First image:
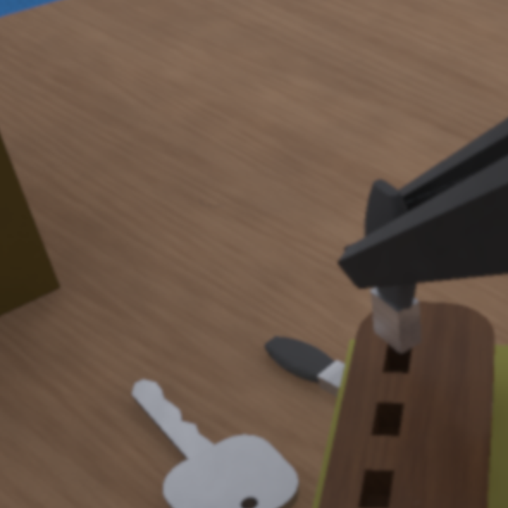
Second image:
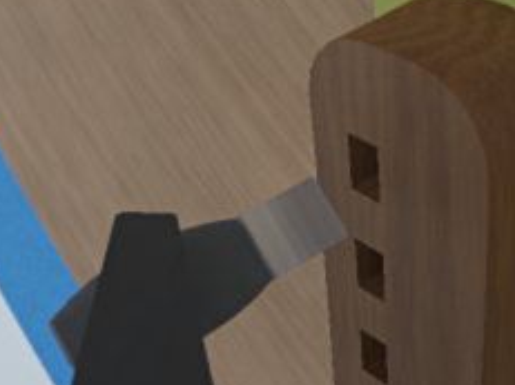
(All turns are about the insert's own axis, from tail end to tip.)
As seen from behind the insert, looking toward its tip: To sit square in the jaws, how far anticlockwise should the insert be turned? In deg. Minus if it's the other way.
32

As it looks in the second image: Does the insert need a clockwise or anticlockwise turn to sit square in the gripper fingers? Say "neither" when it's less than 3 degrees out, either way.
Anticlockwise

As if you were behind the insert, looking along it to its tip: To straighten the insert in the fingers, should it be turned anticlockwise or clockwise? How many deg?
32 degrees anticlockwise

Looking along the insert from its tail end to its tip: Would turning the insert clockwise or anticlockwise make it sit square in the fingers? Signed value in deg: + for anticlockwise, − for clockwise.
32

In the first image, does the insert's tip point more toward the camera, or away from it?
Away
